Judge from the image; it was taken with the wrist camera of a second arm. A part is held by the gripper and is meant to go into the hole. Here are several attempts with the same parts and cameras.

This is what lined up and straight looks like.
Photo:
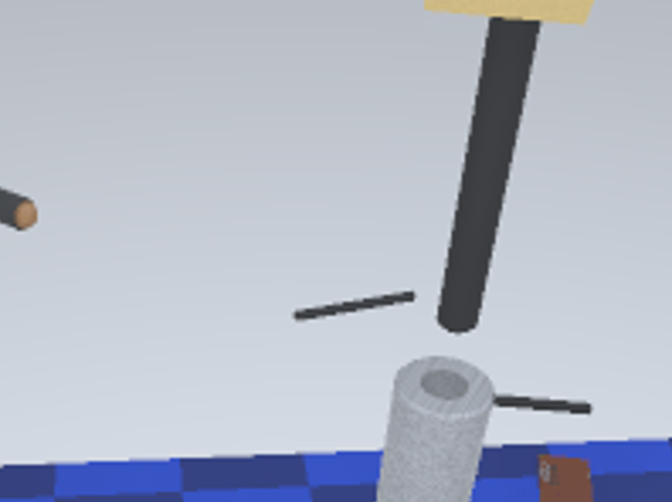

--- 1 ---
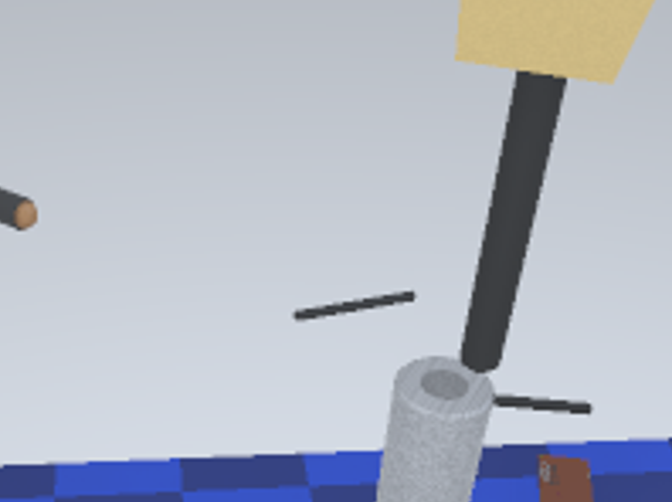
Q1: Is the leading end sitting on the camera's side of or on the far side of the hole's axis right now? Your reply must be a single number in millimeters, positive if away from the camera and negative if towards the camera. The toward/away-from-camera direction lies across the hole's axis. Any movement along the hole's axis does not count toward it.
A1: -1
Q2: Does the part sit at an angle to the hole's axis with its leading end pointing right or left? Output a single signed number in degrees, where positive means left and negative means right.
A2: 0
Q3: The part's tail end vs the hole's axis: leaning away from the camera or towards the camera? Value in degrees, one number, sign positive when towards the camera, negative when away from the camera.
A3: 0
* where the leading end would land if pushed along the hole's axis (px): (471, 397)
